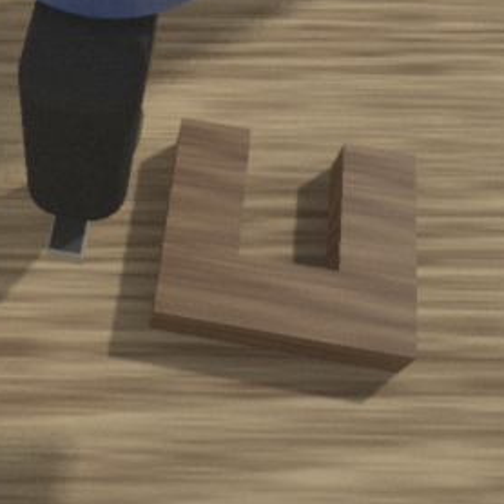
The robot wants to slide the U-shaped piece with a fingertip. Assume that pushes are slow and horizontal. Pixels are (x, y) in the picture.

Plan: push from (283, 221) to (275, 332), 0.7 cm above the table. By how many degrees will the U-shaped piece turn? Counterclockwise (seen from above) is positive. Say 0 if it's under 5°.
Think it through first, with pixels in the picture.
In the picture, it goes mostly down.
The center of mass is at (284, 251).
The push's line passes through the center of mass.
Pushing down, through the center of mass, slides it with almost no turn.
Answer: 0
